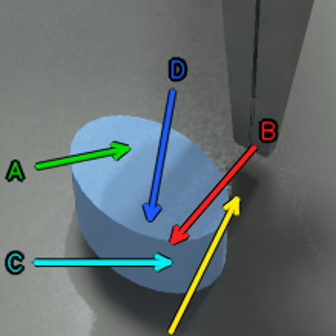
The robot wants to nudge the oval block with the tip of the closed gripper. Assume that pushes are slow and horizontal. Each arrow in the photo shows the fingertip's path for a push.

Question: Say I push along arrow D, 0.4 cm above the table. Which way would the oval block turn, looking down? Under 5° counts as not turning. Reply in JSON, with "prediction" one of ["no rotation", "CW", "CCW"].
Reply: {"prediction": "no rotation"}
